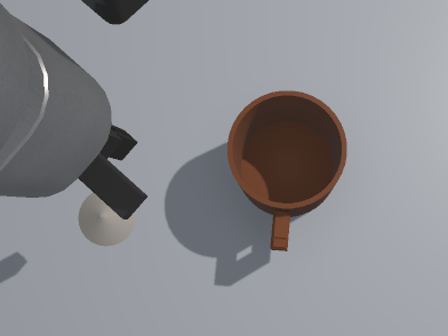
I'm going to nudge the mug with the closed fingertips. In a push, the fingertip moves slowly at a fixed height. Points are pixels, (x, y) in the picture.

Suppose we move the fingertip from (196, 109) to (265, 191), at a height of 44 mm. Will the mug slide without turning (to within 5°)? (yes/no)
no
